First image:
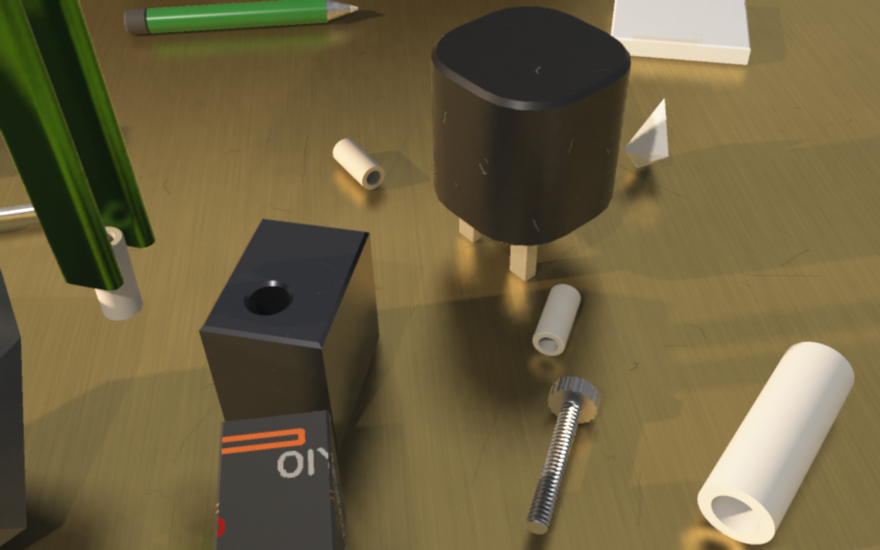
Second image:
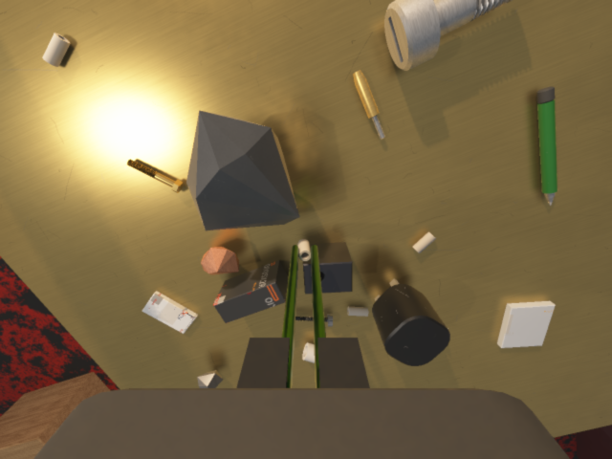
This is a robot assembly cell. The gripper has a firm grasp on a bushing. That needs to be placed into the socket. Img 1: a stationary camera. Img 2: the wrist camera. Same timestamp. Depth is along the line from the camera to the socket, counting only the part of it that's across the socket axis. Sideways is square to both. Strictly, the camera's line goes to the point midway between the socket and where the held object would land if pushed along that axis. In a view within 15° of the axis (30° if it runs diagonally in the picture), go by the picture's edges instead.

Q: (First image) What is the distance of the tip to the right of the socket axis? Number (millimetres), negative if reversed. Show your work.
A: Tip at (122, 307), socket at (268, 297)
Gap along the axis ≈ 1.3 mm
Pushed straight in, it lands at (124, 311)
Its miss has a component of 142.5 px left
Scale that way ≈ 4.73 px/mm
Offset = 142.5 / 4.73 = 30.1 mm
Answer: -30.1
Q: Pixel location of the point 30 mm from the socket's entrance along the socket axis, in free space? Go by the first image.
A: (246, 189)
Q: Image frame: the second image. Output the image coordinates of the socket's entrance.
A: (318, 277)
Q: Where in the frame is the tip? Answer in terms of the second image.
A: (303, 244)
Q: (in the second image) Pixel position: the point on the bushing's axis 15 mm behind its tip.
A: (304, 253)
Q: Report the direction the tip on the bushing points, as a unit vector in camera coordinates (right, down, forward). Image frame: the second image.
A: [-0.07, -0.37, 0.93]
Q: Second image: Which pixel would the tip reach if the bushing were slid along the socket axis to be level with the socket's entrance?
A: (303, 243)
